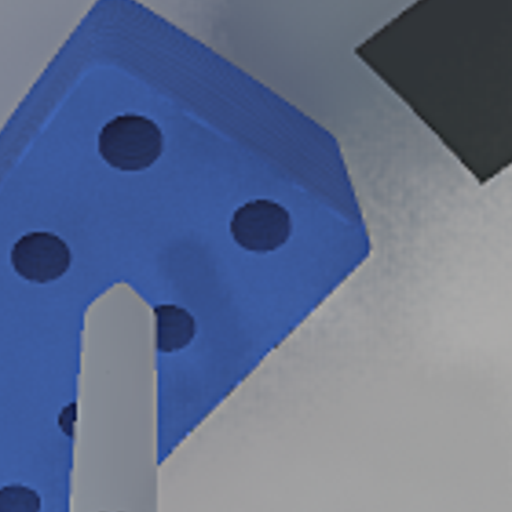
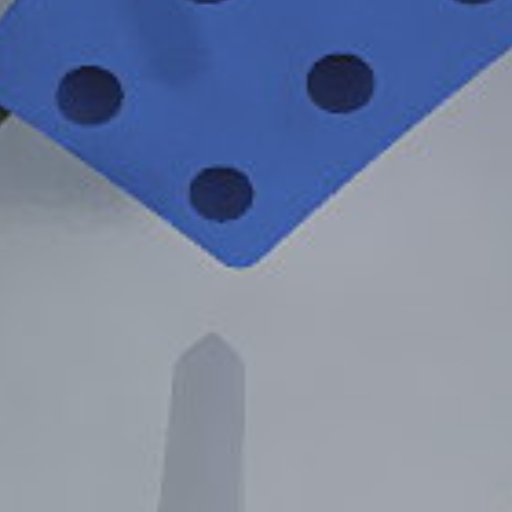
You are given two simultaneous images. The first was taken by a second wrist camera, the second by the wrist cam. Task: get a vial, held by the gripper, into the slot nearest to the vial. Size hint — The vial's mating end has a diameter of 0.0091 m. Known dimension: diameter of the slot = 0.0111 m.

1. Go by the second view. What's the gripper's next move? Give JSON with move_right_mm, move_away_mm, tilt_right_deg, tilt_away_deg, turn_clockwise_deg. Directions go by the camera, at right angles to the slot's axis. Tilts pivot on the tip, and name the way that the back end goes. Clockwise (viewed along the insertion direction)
{"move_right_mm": 0.0, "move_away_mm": 0.1, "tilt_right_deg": 1, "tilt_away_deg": 0, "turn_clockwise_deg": 0}
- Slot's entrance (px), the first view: [130, 143]
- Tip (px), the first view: [121, 289]
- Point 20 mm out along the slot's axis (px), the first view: [127, 191]
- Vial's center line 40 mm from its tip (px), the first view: [114, 484]
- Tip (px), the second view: [212, 340]
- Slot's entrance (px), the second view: [220, 194]
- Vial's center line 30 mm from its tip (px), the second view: [202, 477]
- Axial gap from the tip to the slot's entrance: 50.4 mm
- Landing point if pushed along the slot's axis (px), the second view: [221, 193]
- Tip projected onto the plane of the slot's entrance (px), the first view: [130, 143]
